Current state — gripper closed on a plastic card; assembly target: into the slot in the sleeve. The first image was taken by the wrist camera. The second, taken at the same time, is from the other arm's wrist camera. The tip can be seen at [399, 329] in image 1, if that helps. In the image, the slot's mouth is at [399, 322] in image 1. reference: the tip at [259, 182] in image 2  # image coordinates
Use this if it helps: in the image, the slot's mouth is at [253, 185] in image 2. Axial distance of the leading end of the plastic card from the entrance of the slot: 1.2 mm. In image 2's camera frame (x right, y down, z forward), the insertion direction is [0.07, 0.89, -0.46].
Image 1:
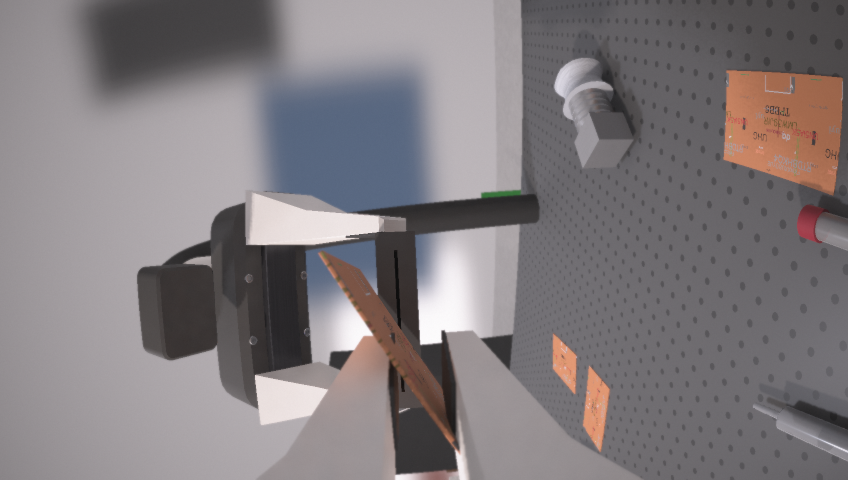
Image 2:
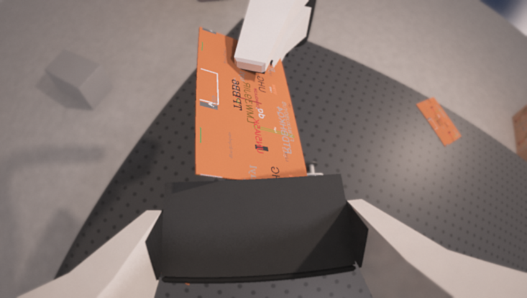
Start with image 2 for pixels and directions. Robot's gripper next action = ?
Swing the plastic card's rear end 3 deg right, pivoting on its tip. Roll it 31 deg clockwise, as seen from its rear end. Shift the plastic card 2.5 mm left. Then slide it straight in.

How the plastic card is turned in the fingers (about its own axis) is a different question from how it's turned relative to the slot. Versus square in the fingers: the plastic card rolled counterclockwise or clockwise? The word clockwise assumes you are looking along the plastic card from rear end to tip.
counterclockwise

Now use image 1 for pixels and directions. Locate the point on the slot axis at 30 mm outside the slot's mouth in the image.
[399, 336]

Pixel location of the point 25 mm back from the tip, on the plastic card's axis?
[400, 337]

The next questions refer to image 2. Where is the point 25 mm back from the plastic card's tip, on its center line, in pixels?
[252, 130]

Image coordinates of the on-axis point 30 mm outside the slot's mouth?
[250, 122]

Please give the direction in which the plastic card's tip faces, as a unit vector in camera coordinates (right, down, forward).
[0.12, 0.87, -0.47]

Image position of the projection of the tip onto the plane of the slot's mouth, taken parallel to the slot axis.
[259, 185]

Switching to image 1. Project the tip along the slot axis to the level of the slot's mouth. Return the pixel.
[399, 329]

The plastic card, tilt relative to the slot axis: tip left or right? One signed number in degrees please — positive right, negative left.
-1
